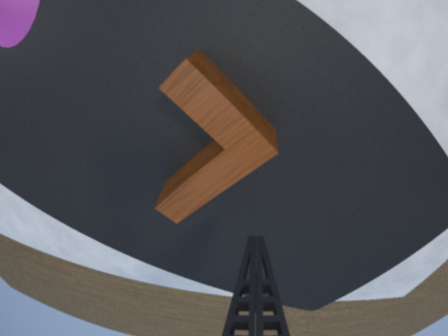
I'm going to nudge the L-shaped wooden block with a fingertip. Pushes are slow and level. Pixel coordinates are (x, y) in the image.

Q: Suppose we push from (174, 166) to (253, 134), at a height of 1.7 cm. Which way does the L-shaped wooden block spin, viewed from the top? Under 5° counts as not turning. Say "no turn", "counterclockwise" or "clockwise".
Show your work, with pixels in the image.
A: In the image, it goes mostly right.
The center of mass is at (210, 147).
The push's line passes through the center of mass.
Pushing right, through the center of mass, slides it with almost no turn.
Answer: no turn
